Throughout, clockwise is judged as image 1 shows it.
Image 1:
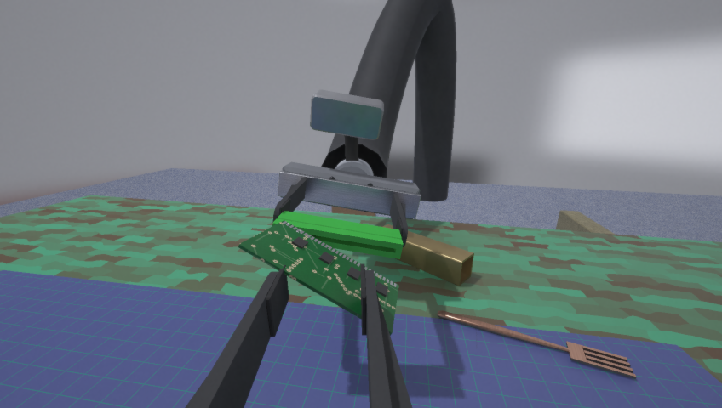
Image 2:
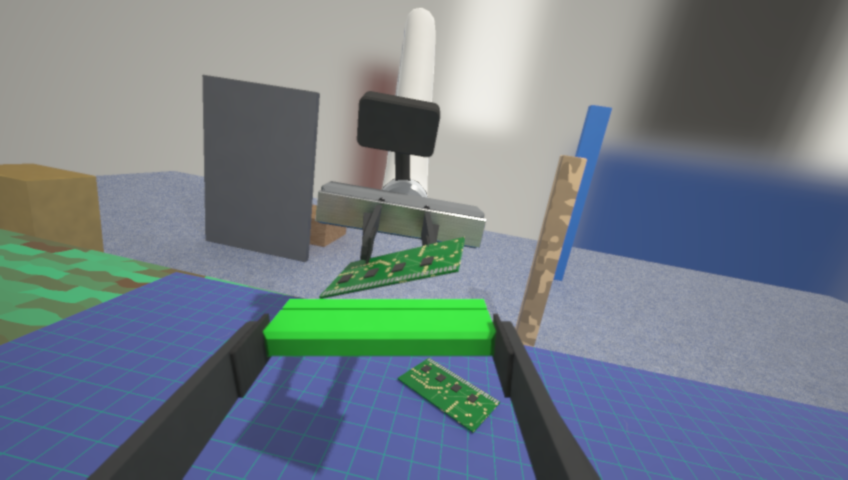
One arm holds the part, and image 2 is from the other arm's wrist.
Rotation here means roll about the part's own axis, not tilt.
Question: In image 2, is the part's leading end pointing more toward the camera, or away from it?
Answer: Toward
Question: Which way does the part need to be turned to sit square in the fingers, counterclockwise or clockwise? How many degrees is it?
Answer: Counterclockwise, 27.8 deg
